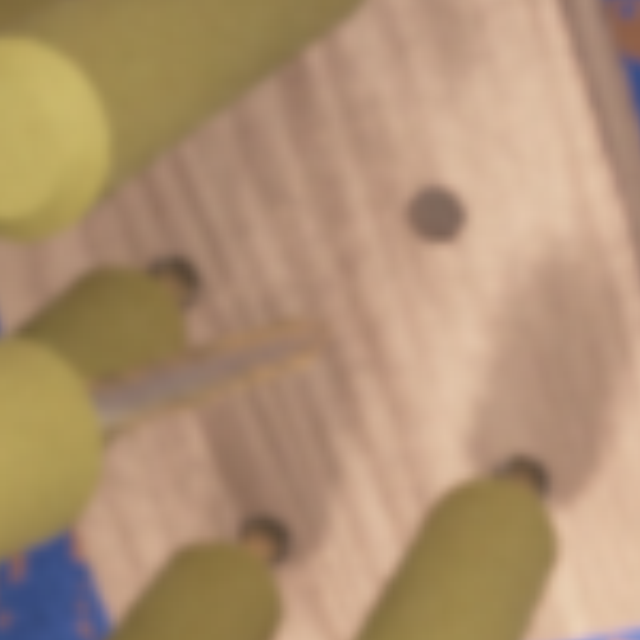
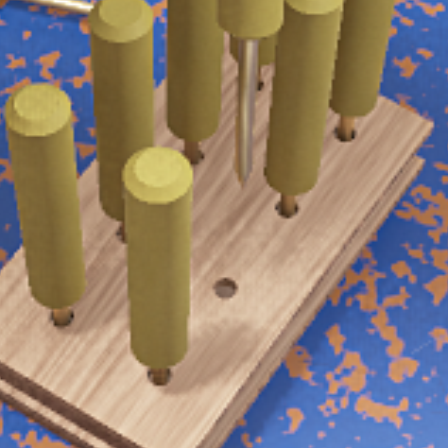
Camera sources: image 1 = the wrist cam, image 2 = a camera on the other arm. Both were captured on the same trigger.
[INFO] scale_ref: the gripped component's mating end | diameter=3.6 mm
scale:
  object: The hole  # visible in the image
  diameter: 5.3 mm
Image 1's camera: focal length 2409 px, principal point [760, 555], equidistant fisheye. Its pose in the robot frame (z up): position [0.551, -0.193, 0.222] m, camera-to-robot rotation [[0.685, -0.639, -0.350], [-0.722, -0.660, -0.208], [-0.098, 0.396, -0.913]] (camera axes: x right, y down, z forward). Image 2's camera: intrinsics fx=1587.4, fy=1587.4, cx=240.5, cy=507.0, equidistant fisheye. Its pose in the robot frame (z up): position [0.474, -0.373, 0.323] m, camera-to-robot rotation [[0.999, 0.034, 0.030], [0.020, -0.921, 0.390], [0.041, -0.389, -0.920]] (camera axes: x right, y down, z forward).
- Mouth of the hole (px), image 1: [436, 214]
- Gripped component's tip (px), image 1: [331, 330]
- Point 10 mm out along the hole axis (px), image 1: [409, 246]
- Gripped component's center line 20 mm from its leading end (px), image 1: [193, 377]
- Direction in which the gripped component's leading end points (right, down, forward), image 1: [0.28, -0.23, 0.93]
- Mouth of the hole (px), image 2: [225, 288]
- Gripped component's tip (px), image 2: [242, 187]
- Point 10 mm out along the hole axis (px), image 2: [226, 264]
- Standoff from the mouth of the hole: 38.0 mm
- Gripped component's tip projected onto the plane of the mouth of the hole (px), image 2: [235, 286]
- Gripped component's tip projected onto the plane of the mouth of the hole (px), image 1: [447, 192]
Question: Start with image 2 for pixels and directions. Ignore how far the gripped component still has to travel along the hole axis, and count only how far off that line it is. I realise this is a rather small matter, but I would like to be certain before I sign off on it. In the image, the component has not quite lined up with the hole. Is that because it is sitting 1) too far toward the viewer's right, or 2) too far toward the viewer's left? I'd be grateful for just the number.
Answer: 1
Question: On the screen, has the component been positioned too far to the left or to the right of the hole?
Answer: It has been positioned too far to the right.
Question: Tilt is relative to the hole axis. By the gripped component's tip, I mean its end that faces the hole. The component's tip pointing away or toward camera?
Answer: toward
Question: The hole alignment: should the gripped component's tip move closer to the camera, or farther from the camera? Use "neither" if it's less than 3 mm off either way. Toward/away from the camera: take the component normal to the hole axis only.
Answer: neither
